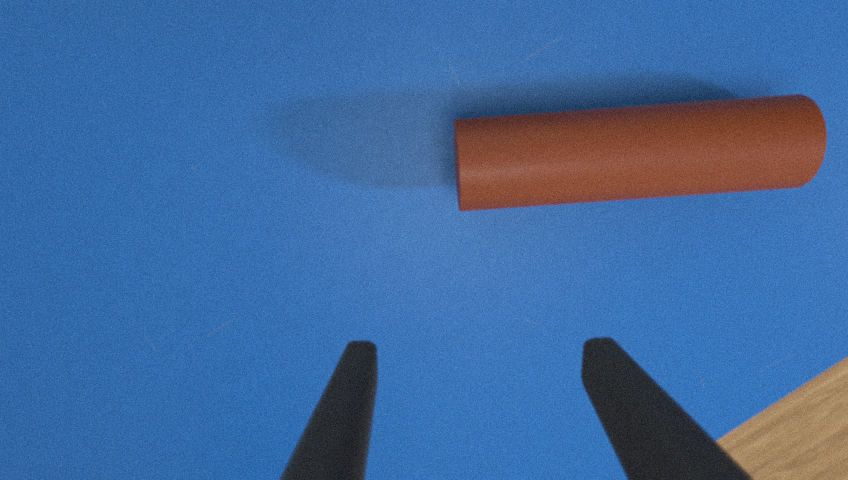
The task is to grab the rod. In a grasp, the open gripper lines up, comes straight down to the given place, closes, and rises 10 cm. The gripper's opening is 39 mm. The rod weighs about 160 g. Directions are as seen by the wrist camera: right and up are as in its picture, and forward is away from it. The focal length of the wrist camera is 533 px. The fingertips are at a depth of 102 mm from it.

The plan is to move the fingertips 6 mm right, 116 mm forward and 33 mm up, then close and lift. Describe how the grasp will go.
The fingers miss it, and close on air.

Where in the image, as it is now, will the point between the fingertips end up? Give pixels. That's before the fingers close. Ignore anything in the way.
(465, 215)

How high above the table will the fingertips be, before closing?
38 mm
